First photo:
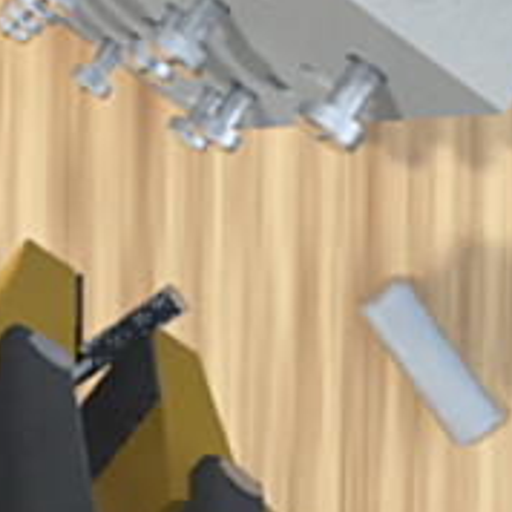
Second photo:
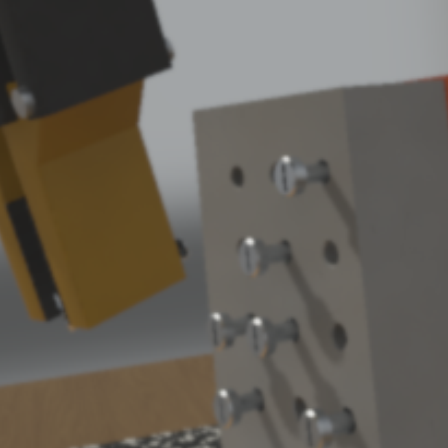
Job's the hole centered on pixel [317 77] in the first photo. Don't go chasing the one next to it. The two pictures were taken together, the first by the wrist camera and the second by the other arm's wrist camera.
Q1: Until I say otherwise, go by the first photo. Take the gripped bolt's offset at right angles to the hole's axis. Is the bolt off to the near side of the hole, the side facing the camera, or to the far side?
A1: near
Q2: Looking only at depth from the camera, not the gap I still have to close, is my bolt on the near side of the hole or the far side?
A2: It's on the near side.
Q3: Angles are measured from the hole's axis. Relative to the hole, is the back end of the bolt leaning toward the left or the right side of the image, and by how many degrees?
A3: Toward the left side, 20.8 degrees
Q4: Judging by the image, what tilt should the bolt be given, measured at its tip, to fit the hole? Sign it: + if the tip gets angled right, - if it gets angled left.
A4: -20.8°
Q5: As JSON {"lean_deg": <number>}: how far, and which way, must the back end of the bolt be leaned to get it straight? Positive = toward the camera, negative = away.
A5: {"lean_deg": 16.6}
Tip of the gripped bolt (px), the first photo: (178, 296)
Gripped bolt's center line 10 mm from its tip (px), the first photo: (110, 344)
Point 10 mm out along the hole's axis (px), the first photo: (272, 145)
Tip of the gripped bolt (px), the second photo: (184, 246)
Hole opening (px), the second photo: (330, 253)
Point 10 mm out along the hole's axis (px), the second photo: (288, 261)
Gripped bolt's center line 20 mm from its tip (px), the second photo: (82, 301)
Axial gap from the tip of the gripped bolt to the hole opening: 3.2 cm
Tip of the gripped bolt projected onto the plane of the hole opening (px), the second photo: (324, 223)
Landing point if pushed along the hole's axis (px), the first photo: (329, 70)
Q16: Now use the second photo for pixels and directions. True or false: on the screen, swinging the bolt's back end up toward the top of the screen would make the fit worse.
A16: False
